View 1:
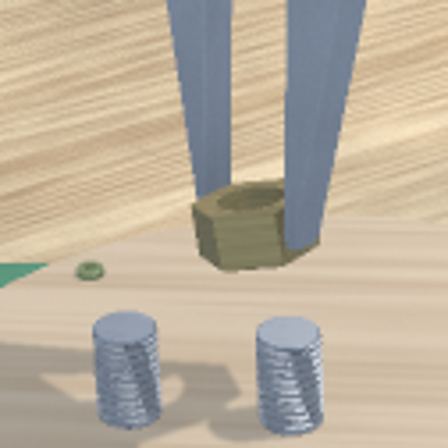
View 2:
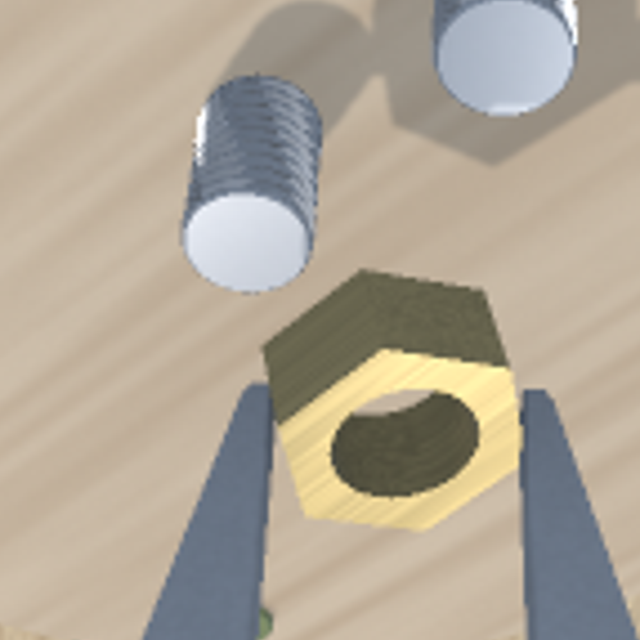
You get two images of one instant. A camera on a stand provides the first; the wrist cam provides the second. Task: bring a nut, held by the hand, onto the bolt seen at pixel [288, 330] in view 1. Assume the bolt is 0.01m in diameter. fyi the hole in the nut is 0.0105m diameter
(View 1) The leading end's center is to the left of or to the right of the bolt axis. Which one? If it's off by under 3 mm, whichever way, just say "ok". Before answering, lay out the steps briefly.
Leading end at (259, 251), bolt at (288, 330)
Gap along the axis ≈ 7.8 mm
Pushed straight on, it lands at (261, 296)
Its miss has a component of 24.9 px to the left
Scale that way ≈ 6.73 px/mm
Offset = 24.9 / 6.73 = 3.7 mm
Answer: left
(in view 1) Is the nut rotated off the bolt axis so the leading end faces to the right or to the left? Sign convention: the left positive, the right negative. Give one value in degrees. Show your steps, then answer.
Leading end at (259, 251)
10 mm back along its center line: (249, 189)
If it were straight, that would be at (257, 192)
The difference has a component of 8.4 px to the left
At about 6.73 px/mm, that's 8.4 / 6.73 = 1.2 mm
Its back end leans asin(1.2 / 10) = 7° that way, so its leading end points to the right
Answer: -7
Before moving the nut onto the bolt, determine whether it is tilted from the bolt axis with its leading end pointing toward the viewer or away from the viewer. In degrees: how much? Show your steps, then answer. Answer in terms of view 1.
If it were straight, the nut would be seen about 61° from end-on
It's seen about 71° from end-on
Its back end leans 71 - 61 = 10° away from the viewer, so its leading end points toward the viewer
Answer: toward, 10°
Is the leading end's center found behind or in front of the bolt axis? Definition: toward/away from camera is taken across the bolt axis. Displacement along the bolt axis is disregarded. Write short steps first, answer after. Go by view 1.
View 1: leading end at (259, 251), bolt at (288, 330)
View 2: leading end at (383, 361), bolt at (246, 244)
Let g be the gap along the axis, d the offset away from view 1's camera, and s the offset to the right in view 1
s ≈ -3.7 mm
In view 1 it looks 11.9 mm out along the axis: 0.86 g + 0.5 d = 11.9
In view 2 it looks 10.7 mm across the axis (right is positive): 0.82 d - 0.57 s = 10.7
Solving: g = 7.7 mm, d = 10.5 mm
Answer: behind
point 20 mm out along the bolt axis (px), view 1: (283, 211)
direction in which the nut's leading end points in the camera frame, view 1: [0.19, 0.96, 0.20]
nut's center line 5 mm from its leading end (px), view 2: (395, 409)
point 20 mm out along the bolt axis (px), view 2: (223, 434)
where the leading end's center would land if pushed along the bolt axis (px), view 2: (385, 292)
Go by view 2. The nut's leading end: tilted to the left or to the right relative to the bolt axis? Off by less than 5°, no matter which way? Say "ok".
left
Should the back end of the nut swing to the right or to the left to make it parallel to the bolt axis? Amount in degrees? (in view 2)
left, 12°
